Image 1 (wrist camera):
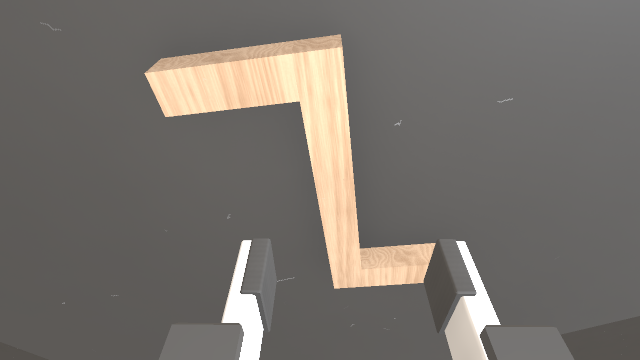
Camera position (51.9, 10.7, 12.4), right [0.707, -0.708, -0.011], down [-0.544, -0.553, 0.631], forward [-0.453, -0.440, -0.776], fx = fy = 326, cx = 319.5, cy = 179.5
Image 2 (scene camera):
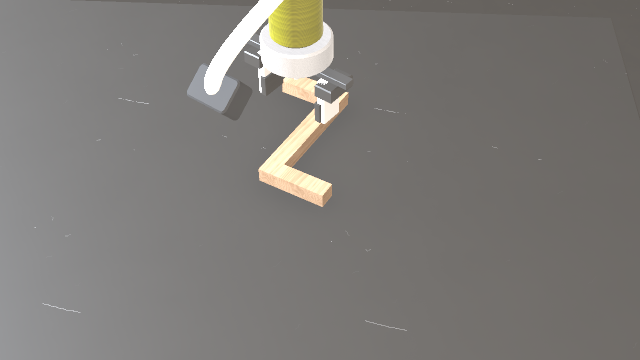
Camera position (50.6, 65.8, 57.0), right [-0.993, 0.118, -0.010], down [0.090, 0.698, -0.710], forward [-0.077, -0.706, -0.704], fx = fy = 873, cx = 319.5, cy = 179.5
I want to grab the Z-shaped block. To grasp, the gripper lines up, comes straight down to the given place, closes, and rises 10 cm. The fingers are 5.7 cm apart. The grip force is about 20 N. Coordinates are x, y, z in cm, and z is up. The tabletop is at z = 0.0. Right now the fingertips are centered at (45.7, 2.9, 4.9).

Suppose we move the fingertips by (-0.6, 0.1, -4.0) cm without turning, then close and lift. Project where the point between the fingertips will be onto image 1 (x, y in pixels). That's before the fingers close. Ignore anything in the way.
(334, 195)

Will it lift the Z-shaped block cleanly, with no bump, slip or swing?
Yes.

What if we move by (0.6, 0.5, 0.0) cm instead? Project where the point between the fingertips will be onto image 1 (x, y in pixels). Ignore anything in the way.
(354, 247)

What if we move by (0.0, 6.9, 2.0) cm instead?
(157, 199)
